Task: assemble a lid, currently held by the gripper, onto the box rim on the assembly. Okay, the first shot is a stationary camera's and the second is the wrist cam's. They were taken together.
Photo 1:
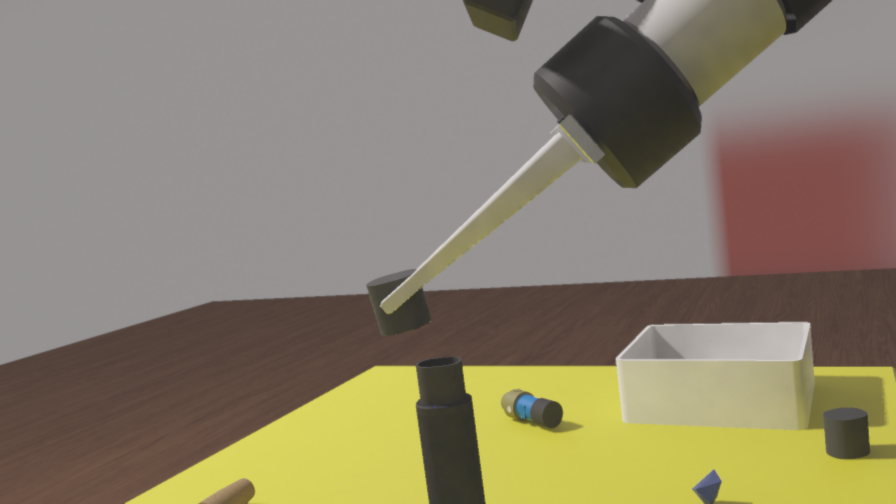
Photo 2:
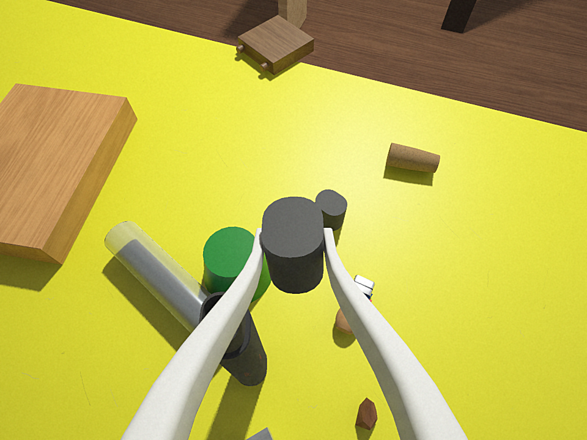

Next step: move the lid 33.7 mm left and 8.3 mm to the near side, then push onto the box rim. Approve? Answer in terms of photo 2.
Not yet. Swing the lid's top 9.0° to the near side, pivoting on its leading end. Then make that move, and slide it straight on.
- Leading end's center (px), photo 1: (406, 326)
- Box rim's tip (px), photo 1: (438, 362)
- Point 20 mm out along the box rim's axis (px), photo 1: (432, 318)
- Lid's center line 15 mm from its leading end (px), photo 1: (397, 297)
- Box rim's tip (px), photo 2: (219, 317)
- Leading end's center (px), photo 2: (296, 264)
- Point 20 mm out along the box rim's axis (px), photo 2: (209, 301)
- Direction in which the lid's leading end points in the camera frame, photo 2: [0.06, 0.61, 0.79]
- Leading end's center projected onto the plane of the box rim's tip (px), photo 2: (296, 275)
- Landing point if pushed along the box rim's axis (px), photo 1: (409, 349)
